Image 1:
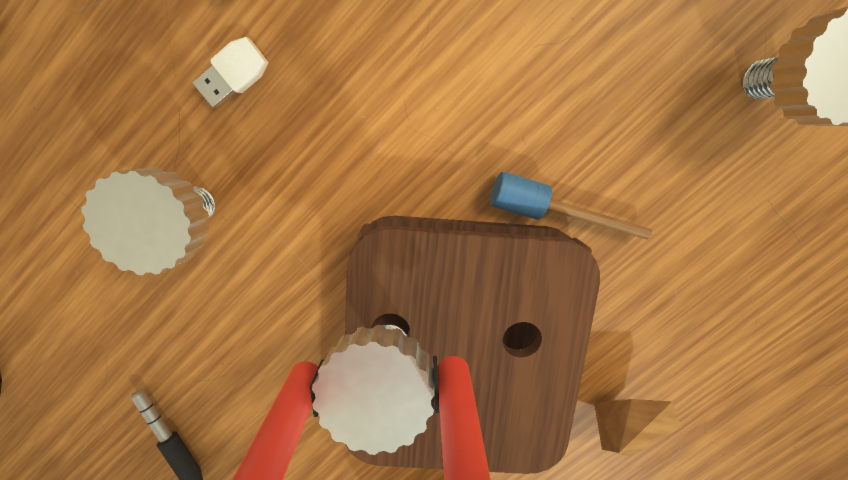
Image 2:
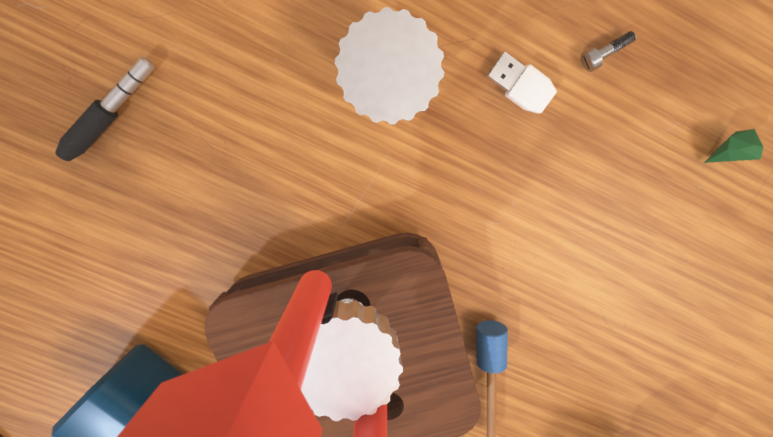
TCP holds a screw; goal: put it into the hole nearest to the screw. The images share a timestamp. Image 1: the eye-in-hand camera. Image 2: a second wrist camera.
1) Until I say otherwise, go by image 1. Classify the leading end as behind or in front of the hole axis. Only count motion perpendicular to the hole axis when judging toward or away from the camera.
behind

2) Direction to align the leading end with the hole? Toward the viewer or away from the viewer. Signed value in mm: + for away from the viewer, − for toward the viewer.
-1

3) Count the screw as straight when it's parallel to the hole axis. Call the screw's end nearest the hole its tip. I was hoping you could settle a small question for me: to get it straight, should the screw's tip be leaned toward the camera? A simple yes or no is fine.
Yes

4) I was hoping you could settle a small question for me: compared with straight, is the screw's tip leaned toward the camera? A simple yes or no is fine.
No

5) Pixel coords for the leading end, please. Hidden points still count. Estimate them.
(389, 341)

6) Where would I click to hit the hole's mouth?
(390, 331)

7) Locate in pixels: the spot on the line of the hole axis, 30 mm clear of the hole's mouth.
(384, 371)

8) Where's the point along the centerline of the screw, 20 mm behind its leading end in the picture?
(382, 364)

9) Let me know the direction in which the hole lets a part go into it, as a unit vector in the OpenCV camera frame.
[-0.01, -0.26, 0.96]

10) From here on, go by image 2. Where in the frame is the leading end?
(348, 314)

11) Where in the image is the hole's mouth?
(352, 306)

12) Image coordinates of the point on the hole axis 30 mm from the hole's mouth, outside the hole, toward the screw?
(345, 344)

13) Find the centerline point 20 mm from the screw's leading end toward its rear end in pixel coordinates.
(347, 336)

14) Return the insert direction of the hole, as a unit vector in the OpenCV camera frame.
[-0.01, -0.26, 0.96]

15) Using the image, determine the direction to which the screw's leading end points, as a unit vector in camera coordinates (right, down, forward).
[-0.07, -0.20, 0.98]

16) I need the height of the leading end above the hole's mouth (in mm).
6

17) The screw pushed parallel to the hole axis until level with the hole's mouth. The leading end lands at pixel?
(349, 307)

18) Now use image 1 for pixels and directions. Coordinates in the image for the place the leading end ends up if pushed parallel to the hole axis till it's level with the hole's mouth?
(390, 334)

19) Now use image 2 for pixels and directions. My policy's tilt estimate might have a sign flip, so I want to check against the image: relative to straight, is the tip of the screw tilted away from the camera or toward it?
The tip is tilted away from the camera.

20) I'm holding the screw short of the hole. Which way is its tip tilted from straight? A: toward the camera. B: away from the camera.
B
